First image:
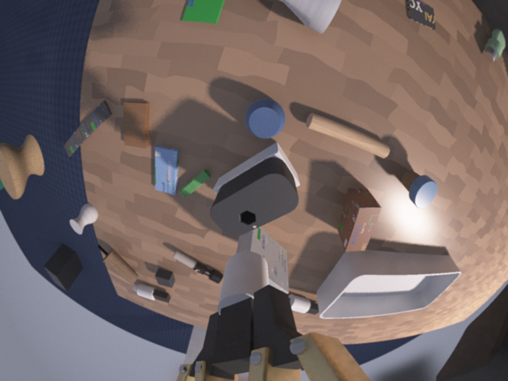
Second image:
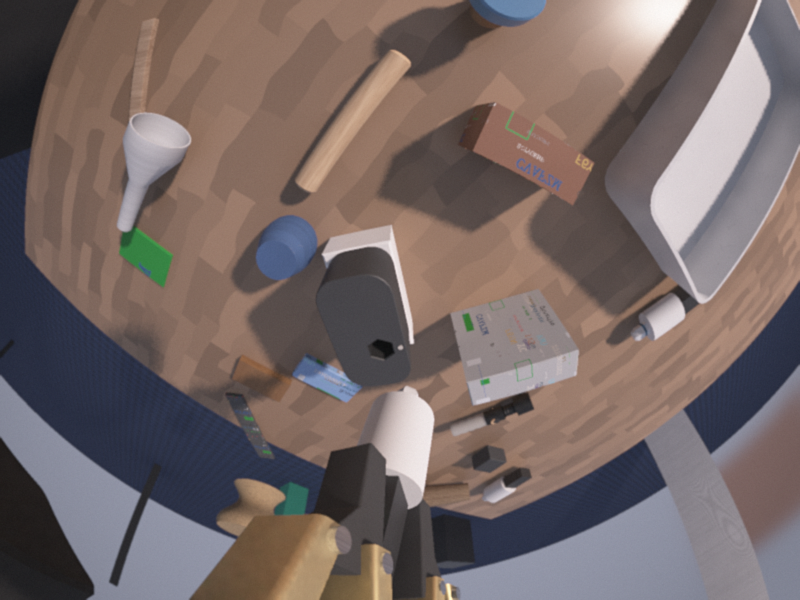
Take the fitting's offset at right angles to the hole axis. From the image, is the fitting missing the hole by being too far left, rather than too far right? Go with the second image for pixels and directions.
No

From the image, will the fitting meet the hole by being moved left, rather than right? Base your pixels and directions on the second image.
Yes

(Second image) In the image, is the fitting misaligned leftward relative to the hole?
No

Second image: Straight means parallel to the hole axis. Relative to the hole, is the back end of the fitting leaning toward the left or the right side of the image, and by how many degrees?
Toward the left side, 10.5 degrees

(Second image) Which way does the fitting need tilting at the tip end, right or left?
Left

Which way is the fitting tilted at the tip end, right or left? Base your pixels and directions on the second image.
Right

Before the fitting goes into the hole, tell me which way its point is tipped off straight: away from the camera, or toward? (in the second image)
Away

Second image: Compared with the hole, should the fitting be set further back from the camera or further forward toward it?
Further forward
